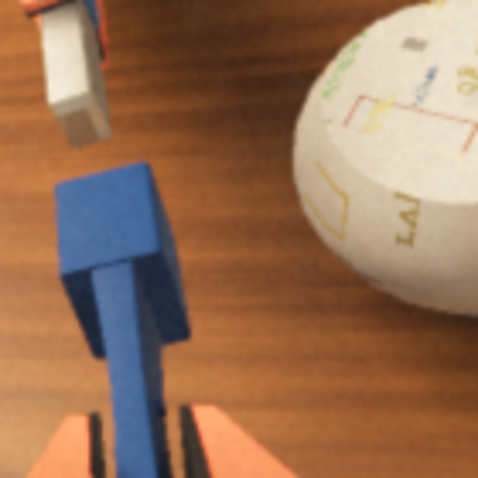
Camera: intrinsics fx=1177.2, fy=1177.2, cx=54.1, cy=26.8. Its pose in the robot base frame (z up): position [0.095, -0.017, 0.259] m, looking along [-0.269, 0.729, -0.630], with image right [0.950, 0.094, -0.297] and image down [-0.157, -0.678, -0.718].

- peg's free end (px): [82, 127]
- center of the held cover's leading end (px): [116, 215]
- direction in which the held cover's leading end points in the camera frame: [-0.04, -0.56, 0.83]
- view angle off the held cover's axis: 43°
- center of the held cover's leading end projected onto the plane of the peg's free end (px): [101, 113]
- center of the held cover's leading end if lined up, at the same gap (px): [95, 230]
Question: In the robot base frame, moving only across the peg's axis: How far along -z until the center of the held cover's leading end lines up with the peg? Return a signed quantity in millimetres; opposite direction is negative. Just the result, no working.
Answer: 2.3
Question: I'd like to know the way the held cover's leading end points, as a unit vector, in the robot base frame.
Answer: [-0.17, 0.98, -0.11]
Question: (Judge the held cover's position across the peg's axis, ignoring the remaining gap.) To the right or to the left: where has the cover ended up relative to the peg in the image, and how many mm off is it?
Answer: To the right, 4.0 mm
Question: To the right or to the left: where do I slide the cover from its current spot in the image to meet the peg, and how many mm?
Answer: To the left, 4.0 mm
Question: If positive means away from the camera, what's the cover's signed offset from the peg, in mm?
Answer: -3.1 mm
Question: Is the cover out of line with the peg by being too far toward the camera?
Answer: Yes
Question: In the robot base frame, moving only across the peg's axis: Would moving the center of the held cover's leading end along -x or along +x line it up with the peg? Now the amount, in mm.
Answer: 4.4 mm -x
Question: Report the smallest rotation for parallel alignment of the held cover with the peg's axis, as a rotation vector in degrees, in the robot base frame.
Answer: [5, 1, 0]
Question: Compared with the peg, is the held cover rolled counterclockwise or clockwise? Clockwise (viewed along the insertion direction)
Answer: clockwise
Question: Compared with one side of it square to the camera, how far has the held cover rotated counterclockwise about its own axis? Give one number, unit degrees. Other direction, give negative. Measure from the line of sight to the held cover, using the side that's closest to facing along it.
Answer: 10
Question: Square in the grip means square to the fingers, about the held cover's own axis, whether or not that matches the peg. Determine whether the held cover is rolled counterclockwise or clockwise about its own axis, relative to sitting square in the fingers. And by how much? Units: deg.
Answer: 12° counterclockwise
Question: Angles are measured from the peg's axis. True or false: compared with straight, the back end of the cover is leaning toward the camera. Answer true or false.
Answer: true
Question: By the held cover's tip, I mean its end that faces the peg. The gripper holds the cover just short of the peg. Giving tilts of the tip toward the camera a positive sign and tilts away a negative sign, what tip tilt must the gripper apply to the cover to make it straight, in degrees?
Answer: +5°
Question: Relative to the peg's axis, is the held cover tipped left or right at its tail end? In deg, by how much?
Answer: 1° left
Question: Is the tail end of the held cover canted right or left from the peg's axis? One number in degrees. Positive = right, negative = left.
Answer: -1
